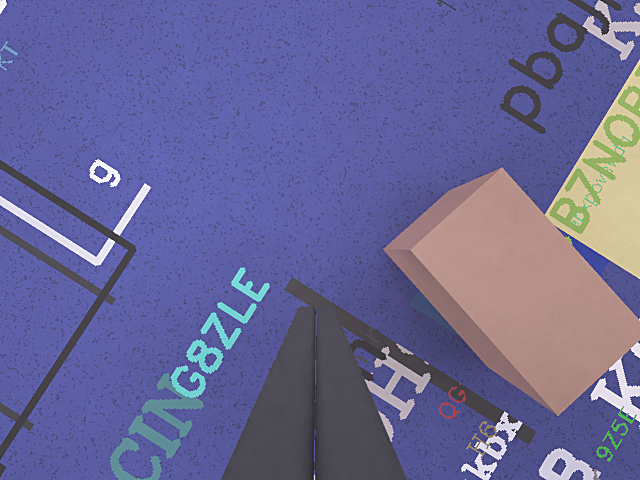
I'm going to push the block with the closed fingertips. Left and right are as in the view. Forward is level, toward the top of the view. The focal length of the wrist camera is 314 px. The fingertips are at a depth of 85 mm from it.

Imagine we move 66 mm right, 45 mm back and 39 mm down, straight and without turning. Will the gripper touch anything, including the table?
Yes
